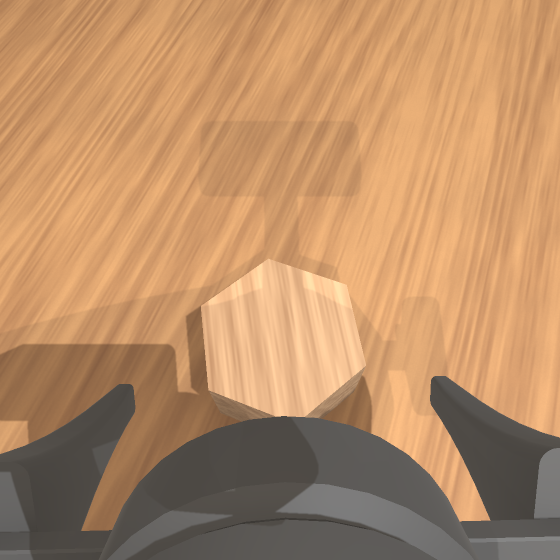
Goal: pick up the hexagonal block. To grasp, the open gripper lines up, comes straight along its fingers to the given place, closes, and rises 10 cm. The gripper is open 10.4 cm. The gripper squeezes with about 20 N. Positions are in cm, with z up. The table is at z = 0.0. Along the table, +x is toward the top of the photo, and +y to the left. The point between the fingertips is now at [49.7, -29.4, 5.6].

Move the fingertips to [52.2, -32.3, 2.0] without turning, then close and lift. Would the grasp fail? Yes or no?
Yes

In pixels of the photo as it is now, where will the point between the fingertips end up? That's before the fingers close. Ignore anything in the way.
[348, 357]

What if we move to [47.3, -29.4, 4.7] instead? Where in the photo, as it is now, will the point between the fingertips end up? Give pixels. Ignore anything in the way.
[283, 469]

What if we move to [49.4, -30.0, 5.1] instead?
[299, 406]

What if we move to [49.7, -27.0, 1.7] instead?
[225, 417]
